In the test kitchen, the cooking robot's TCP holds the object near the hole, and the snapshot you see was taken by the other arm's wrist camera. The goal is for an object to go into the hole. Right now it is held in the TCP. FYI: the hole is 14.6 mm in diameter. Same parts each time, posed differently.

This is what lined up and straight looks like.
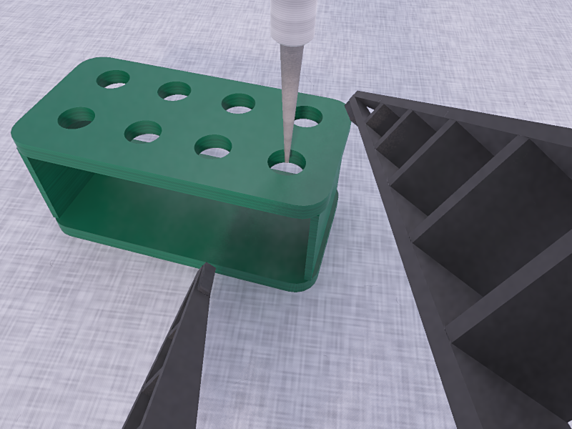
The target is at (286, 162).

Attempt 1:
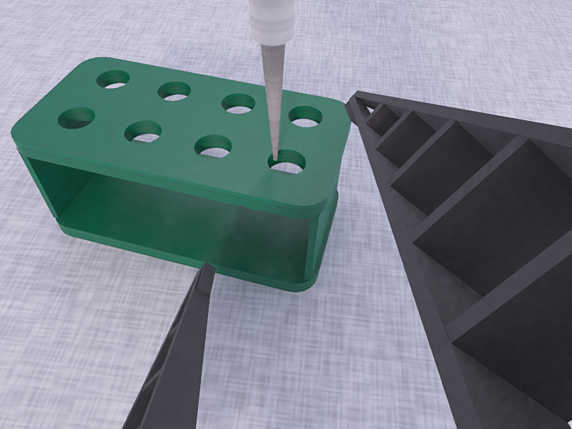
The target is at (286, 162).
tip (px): (275, 159)
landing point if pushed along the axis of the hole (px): (275, 163)

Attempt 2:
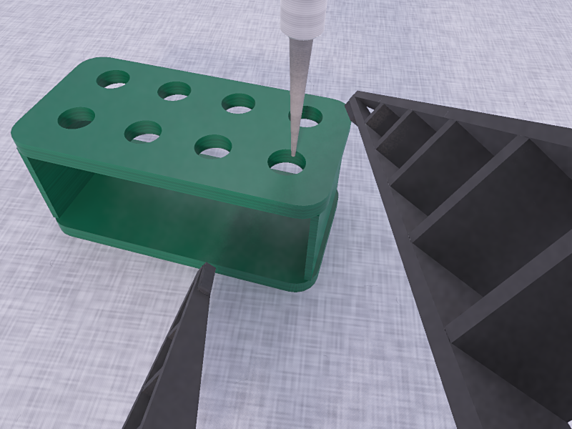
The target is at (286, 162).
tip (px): (293, 155)
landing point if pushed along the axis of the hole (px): (293, 158)

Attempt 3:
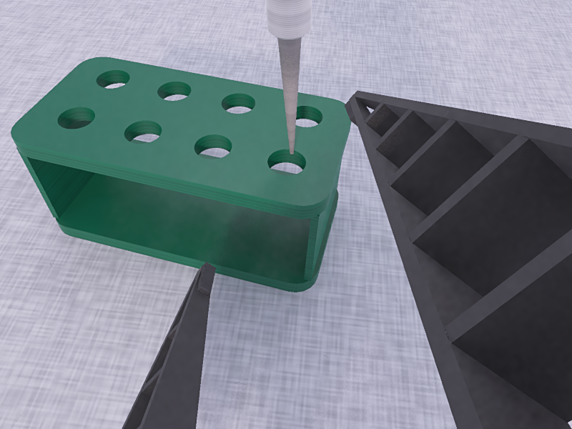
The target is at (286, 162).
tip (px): (291, 152)
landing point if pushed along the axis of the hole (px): (291, 154)

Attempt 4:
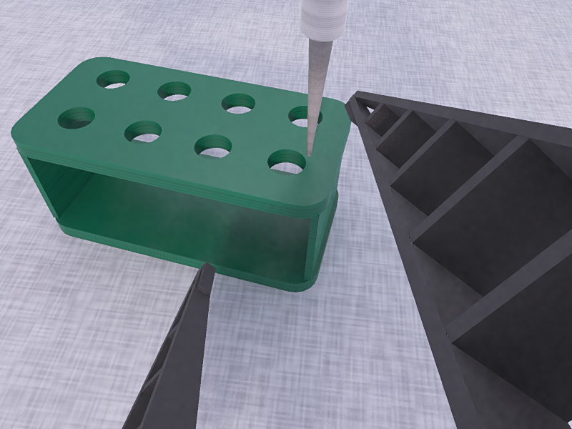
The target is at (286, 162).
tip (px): (309, 154)
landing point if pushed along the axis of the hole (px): (308, 159)

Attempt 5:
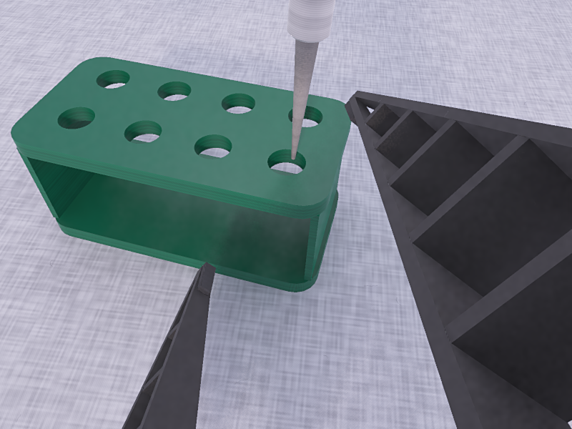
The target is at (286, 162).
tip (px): (293, 158)
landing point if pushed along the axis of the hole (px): (293, 158)

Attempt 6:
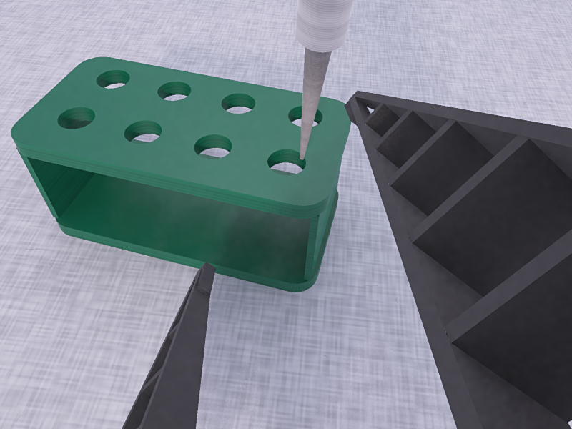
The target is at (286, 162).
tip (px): (301, 157)
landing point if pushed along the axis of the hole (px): (300, 179)

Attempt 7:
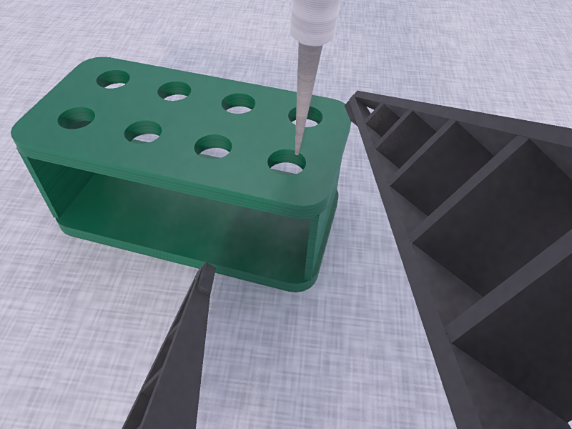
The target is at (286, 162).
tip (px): (296, 153)
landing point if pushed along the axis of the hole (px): (296, 158)
